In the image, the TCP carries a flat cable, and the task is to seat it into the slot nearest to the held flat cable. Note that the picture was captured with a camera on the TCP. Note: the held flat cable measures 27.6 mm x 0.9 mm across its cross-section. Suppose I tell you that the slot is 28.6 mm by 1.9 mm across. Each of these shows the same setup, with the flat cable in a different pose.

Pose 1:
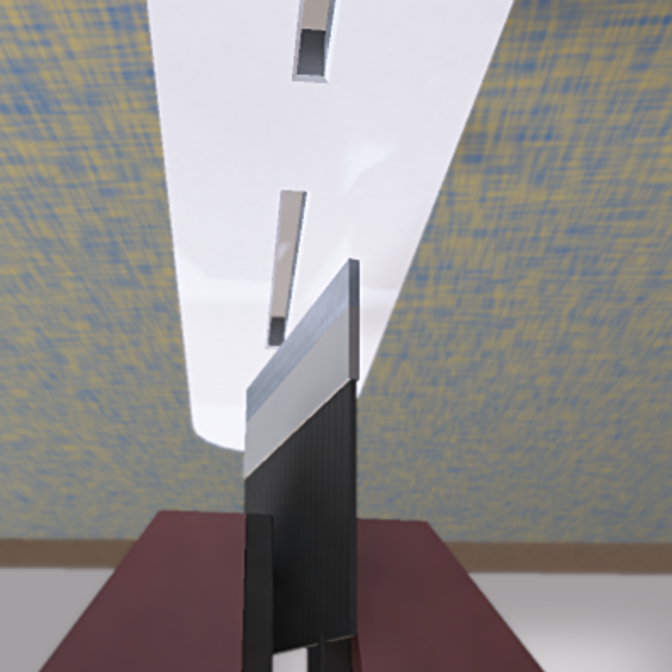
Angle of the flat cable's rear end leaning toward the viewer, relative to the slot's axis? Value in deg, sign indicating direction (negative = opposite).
0
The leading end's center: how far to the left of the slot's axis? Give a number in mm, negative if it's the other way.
-1.1
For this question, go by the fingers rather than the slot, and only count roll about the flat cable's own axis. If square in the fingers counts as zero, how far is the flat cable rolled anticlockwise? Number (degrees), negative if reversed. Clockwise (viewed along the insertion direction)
-16
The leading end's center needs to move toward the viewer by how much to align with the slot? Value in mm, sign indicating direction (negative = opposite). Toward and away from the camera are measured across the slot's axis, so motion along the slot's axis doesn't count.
-2.8
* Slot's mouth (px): [284, 283]
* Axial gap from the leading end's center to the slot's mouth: 6.8 mm

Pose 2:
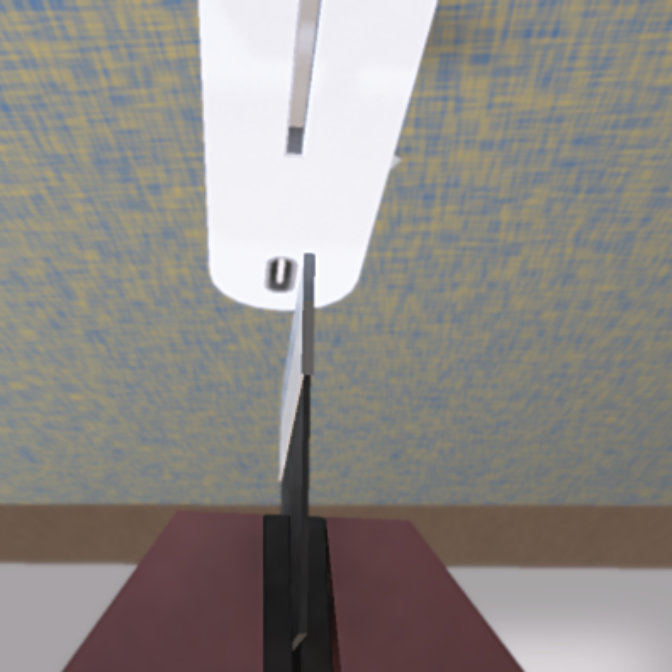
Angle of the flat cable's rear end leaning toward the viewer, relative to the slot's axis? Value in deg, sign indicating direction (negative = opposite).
0
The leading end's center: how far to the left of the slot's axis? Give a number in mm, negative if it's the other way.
0.3
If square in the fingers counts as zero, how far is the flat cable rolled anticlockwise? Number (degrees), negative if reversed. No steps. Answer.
0
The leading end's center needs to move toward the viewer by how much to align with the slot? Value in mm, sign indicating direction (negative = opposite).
0.2
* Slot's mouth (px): [305, 62]
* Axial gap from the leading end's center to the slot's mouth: 29.8 mm

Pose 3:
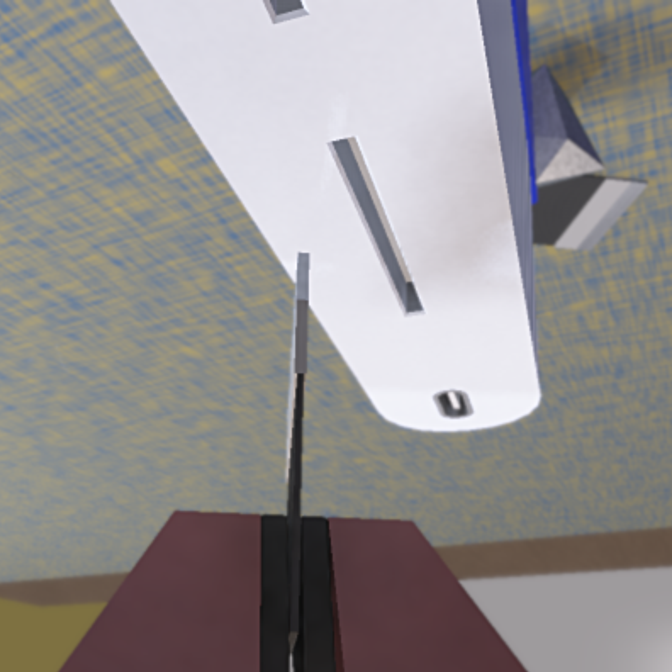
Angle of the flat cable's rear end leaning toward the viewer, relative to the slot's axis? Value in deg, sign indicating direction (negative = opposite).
0
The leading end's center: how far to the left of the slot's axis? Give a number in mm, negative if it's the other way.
8.0
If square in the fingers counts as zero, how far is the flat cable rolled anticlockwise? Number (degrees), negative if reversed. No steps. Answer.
2
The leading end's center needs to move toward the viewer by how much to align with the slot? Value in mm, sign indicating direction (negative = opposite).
1.5
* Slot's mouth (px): [385, 242]
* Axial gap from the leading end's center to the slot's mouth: 8.7 mm

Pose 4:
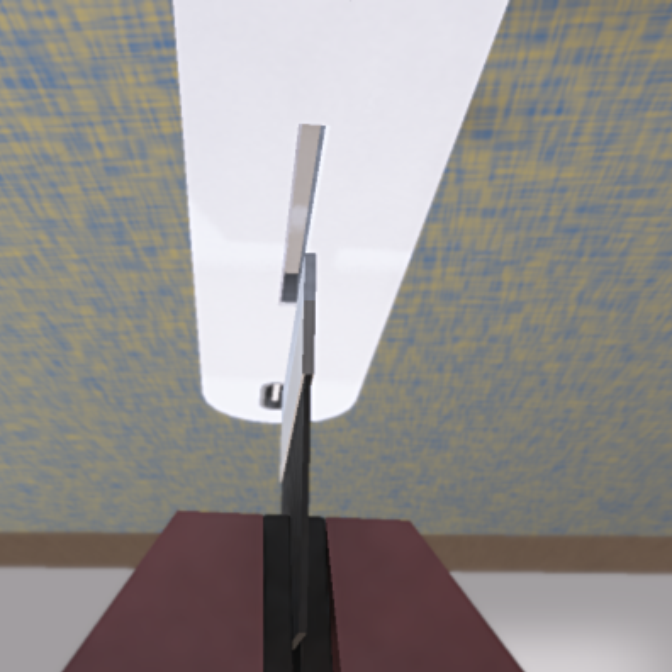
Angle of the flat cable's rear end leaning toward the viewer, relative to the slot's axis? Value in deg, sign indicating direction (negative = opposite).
0
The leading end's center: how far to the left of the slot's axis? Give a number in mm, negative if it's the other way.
0.0
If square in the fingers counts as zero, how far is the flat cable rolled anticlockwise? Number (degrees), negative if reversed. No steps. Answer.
0
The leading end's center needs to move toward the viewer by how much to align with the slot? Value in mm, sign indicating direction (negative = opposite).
0.0
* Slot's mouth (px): [299, 231]
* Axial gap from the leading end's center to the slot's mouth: 10.8 mm
